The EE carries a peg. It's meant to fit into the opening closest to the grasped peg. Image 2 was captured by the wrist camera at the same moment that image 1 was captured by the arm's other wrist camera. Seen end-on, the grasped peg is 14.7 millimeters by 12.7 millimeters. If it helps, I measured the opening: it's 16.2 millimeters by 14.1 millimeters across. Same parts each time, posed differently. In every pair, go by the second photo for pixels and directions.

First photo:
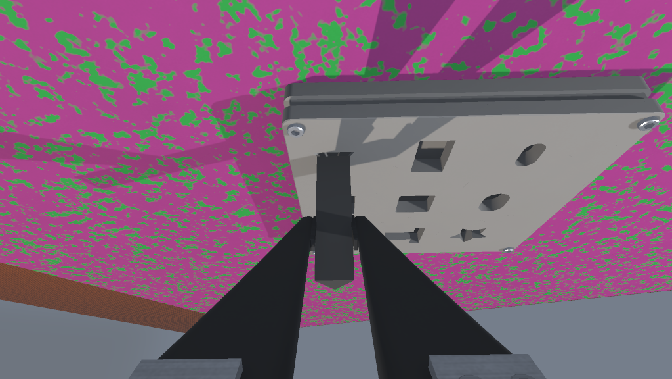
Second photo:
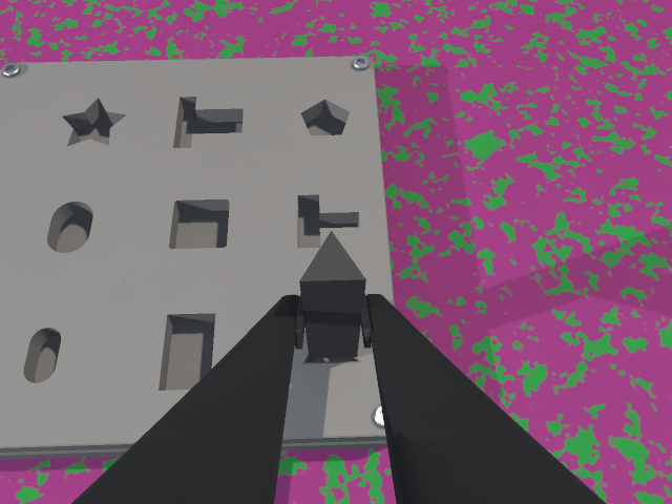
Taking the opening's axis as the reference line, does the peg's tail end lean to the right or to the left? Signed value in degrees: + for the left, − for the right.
0
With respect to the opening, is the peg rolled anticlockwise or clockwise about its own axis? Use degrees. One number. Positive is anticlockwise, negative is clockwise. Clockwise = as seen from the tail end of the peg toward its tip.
0
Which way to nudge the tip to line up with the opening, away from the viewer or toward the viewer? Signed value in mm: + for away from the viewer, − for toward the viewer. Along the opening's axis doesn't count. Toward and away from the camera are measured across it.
-0.2
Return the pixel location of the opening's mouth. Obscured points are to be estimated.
x=332, y=346
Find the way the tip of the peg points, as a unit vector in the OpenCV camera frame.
[0.00, 0.47, 0.88]
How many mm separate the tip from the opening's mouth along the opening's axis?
1.1 mm

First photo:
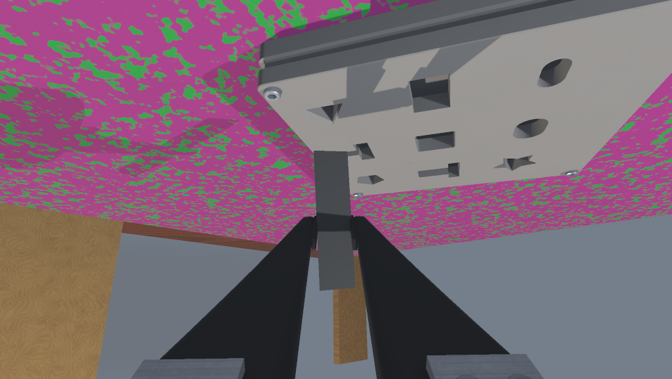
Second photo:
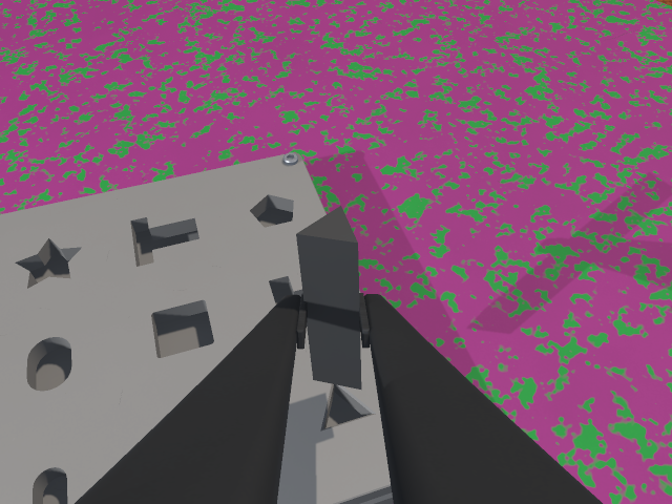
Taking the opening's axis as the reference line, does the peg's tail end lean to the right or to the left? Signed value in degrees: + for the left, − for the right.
3
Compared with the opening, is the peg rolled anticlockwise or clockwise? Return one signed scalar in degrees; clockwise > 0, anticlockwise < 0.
33
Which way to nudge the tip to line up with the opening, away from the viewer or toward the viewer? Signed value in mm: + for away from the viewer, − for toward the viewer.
-2.2
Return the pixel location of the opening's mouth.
x=343, y=407
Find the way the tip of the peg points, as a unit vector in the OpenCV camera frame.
[0.04, 0.75, 0.66]
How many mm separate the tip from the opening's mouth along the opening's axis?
18.5 mm

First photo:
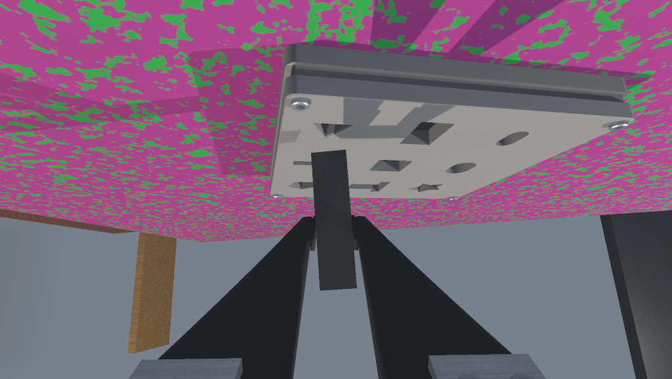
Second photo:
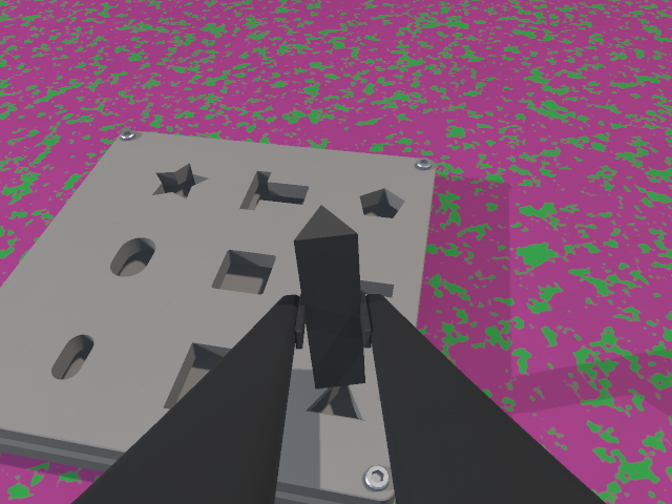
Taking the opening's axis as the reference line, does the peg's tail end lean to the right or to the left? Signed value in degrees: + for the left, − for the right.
2
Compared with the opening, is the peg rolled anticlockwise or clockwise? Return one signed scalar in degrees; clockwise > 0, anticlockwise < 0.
-17
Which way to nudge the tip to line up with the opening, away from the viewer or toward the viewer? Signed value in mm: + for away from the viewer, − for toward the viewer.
-2.9
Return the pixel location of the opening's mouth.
x=339, y=400
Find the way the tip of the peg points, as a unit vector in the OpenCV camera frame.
[0.07, 0.76, 0.65]
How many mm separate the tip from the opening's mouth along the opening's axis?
10.0 mm

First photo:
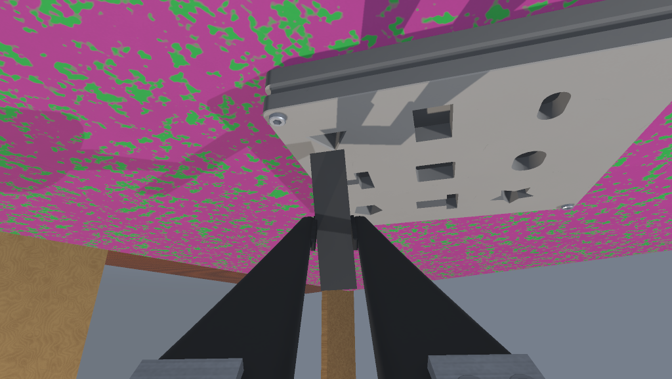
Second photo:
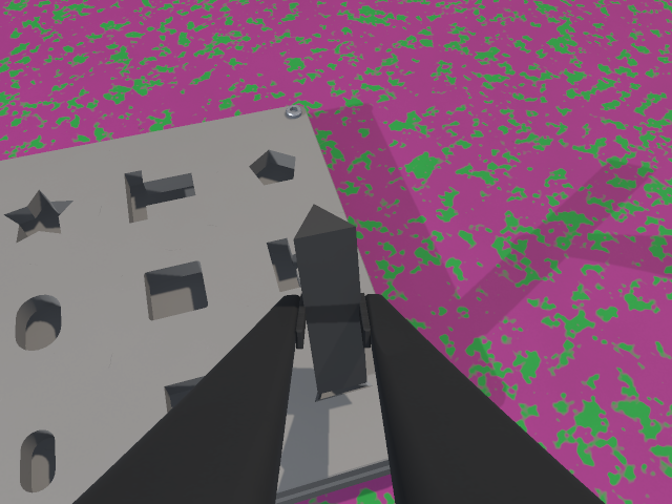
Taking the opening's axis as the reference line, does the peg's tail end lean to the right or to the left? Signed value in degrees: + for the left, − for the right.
5
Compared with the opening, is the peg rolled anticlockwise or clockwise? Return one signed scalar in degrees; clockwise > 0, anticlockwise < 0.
2
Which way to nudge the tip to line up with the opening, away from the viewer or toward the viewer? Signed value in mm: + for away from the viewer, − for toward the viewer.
3.1
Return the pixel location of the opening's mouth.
x=339, y=378
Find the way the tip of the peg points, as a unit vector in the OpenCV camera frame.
[0.08, 0.78, 0.62]
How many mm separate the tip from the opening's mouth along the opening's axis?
8.3 mm

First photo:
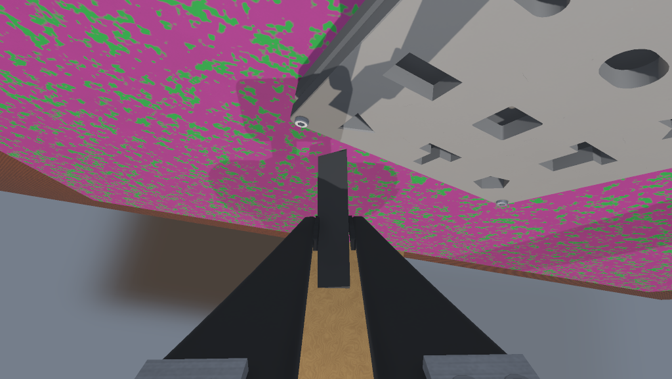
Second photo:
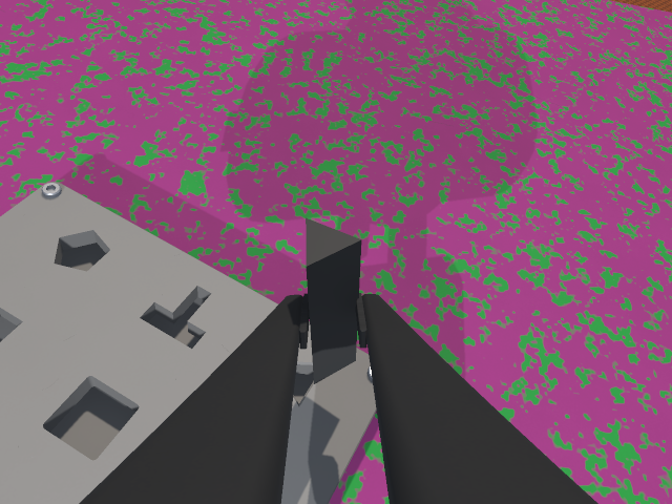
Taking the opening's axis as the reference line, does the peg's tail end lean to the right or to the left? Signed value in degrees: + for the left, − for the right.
9
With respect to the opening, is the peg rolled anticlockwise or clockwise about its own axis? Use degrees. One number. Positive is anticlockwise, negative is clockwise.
-30
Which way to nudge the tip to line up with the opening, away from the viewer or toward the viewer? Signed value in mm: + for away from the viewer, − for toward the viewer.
2.2
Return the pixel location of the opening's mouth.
x=299, y=376
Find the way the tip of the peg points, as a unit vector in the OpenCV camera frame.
[0.00, 0.64, 0.77]
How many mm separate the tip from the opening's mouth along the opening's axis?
18.8 mm
